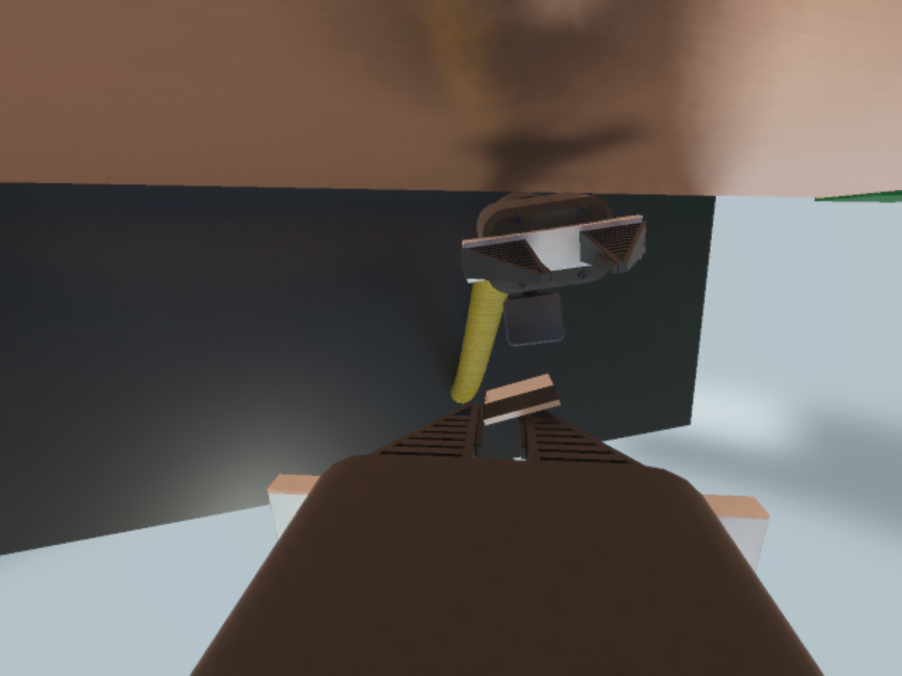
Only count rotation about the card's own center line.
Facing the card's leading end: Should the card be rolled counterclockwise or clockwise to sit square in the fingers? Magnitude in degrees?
Counterclockwise, 18°

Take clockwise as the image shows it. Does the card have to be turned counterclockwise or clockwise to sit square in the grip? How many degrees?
Clockwise, 18°

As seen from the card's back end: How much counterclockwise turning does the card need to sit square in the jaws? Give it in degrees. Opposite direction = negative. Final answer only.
-18

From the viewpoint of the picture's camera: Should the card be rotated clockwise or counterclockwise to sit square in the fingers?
Clockwise
